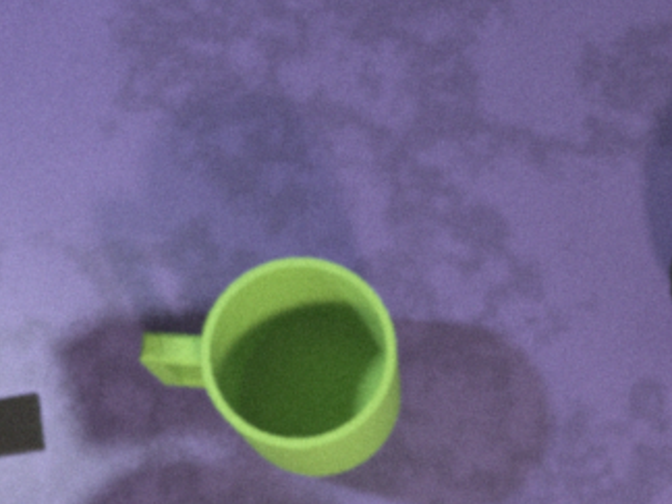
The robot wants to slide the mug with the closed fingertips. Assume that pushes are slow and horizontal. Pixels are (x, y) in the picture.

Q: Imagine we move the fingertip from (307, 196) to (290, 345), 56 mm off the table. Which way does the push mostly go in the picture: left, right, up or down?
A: down

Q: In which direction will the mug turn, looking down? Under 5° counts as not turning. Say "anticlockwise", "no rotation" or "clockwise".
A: no rotation
